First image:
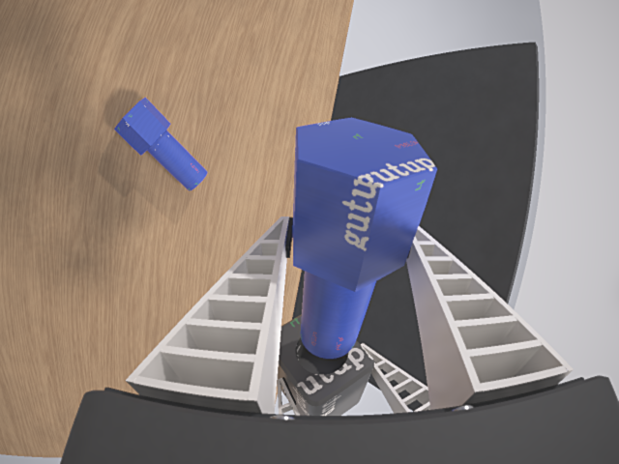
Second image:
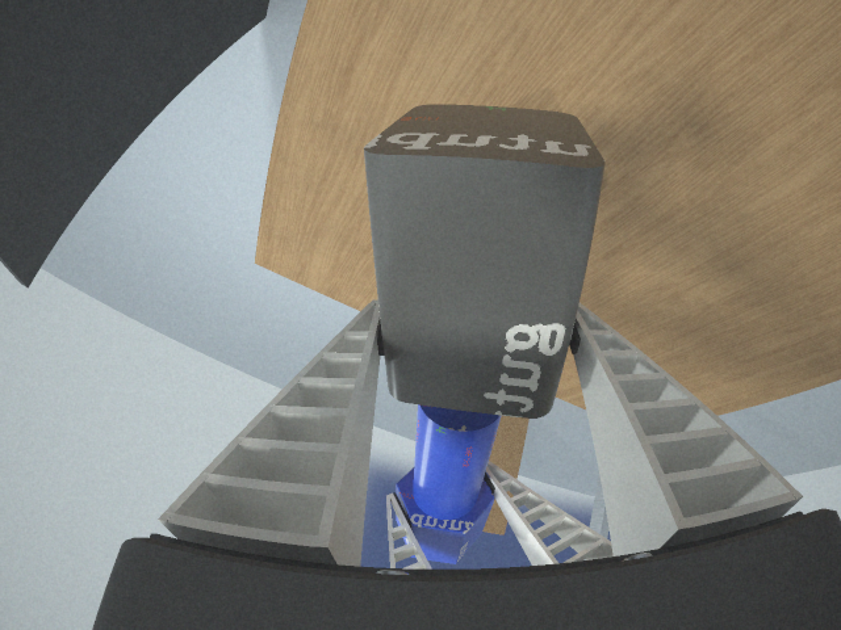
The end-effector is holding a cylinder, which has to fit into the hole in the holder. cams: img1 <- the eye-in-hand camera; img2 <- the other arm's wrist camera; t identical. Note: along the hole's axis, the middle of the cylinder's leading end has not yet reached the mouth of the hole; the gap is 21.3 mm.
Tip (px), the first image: (328, 333)
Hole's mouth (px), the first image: (322, 350)
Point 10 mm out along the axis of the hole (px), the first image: (322, 342)
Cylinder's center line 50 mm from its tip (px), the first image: (340, 273)
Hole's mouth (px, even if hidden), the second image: (472, 350)
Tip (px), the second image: (461, 397)
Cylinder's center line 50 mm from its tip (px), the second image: (448, 472)
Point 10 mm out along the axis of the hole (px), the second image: (470, 372)
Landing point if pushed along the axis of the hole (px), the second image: (463, 353)
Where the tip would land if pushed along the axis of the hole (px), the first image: (327, 350)
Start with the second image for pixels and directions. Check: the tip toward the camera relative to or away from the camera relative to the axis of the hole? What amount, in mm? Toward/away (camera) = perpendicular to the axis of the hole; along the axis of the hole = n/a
Toward, 2 mm
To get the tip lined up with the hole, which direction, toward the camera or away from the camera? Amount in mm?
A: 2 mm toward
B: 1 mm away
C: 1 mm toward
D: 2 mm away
D
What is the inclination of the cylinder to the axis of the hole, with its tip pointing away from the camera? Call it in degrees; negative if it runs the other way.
1
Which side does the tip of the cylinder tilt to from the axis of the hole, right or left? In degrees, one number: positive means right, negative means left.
4
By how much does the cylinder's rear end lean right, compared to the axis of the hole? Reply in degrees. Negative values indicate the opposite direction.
-4
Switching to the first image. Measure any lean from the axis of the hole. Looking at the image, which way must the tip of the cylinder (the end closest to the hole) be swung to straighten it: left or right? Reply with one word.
right
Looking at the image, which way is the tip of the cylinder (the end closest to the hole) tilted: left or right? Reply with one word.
left
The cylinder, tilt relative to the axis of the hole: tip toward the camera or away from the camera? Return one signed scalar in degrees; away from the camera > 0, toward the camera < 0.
-1
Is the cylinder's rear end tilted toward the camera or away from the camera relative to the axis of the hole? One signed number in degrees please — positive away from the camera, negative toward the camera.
1
